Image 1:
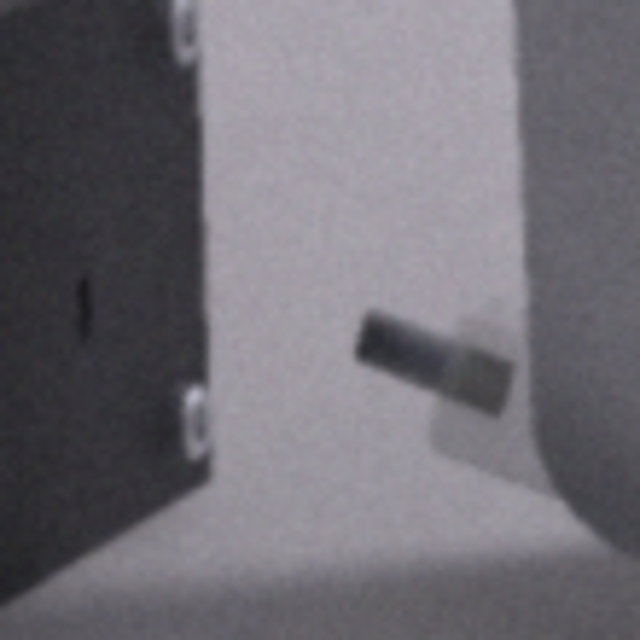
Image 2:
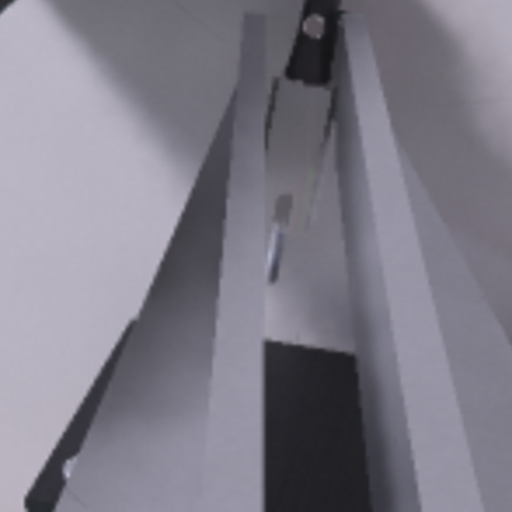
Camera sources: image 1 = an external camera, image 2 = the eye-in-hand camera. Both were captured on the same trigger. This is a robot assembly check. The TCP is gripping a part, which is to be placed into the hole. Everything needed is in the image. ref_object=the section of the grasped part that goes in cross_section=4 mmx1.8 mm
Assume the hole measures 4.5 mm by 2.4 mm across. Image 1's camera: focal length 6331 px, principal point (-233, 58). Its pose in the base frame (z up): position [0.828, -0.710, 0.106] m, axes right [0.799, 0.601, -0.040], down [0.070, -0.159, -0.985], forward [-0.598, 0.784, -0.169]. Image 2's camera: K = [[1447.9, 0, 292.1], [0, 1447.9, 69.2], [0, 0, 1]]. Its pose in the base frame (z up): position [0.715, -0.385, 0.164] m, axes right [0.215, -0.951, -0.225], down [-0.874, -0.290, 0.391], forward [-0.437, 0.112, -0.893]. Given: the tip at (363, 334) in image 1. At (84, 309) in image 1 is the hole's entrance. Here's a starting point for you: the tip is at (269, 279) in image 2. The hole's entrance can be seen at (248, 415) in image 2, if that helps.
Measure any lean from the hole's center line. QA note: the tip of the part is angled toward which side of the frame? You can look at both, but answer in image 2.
Left

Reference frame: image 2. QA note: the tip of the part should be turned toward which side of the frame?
Right

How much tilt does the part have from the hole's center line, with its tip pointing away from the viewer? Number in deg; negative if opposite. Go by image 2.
-15

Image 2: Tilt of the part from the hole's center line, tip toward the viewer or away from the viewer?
Toward

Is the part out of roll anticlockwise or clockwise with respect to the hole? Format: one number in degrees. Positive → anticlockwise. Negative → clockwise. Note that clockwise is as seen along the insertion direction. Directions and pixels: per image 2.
+2
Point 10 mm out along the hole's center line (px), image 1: (224, 318)
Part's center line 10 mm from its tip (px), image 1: (500, 388)
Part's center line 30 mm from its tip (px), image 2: (315, 36)
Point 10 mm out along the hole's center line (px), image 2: (250, 349)
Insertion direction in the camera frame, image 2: [-0.03, 0.91, 0.41]
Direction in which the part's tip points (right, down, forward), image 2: [-0.18, 0.97, 0.16]
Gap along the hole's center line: 20.5 mm
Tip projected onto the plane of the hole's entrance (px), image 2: (265, 418)
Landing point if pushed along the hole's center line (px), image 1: (71, 316)

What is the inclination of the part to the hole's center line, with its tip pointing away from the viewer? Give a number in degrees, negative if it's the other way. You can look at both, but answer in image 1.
+2
